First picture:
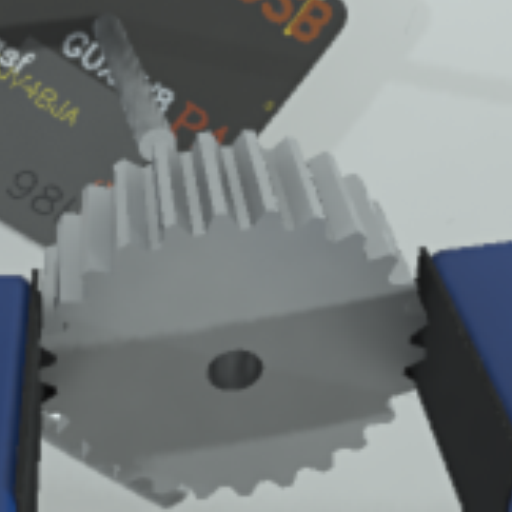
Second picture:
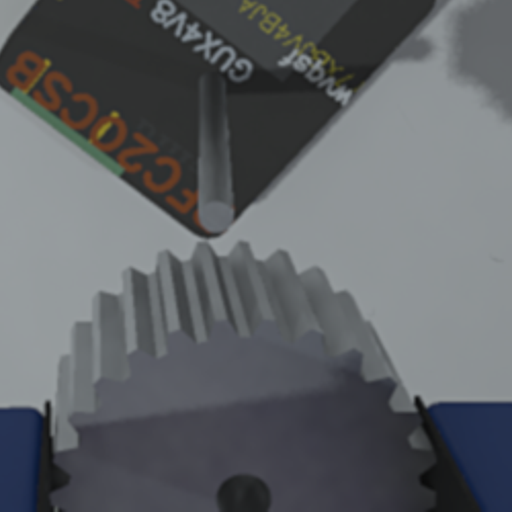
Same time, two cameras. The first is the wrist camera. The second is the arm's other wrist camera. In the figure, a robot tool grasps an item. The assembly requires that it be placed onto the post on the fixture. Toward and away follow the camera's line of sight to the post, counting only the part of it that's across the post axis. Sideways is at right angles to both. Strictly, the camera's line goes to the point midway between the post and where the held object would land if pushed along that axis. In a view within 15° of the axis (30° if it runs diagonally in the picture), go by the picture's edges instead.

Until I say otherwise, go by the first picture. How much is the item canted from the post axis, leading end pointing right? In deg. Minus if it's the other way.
8
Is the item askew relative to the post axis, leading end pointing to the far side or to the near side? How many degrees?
near side, 2 deg
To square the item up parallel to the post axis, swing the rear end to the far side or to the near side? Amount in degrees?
near side, 2 deg
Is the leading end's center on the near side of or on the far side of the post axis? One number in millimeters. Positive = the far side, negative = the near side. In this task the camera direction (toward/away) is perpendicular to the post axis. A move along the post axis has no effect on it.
-0.6
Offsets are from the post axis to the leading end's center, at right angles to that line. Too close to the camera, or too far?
Too close.
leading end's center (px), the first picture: (218, 280)
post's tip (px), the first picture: (157, 145)
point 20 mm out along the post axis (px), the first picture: (182, 201)
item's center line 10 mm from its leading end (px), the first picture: (227, 329)
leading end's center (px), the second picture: (221, 396)
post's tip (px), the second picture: (216, 217)
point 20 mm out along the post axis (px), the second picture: (218, 285)
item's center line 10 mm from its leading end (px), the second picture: (233, 450)
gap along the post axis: 43.4 mm
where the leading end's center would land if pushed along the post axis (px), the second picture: (216, 220)
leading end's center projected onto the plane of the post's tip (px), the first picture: (157, 141)
